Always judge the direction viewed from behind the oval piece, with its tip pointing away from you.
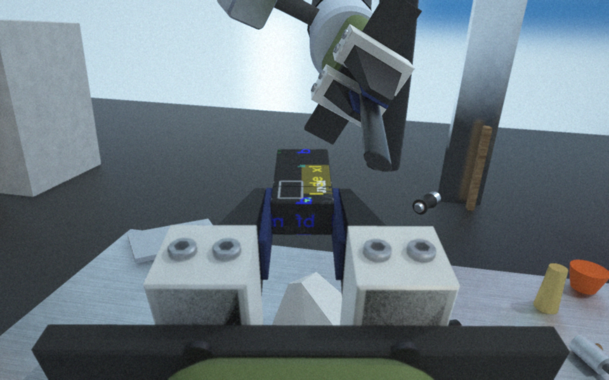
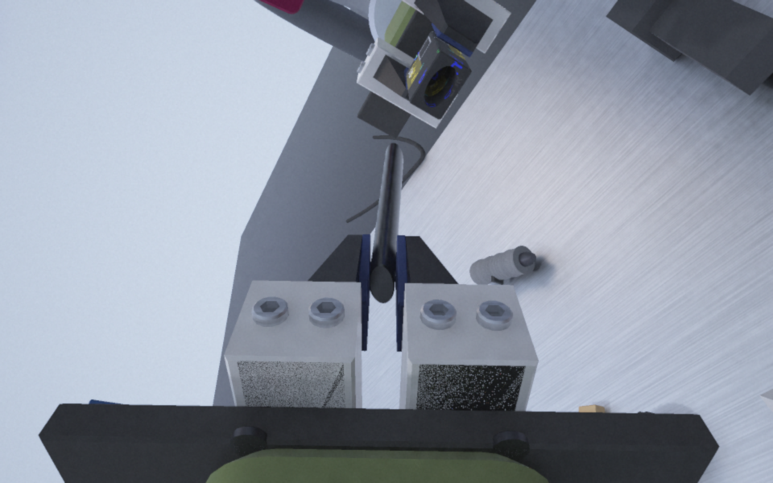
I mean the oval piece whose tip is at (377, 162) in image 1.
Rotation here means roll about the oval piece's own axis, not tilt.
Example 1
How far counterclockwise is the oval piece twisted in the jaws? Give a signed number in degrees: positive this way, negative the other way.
4.4
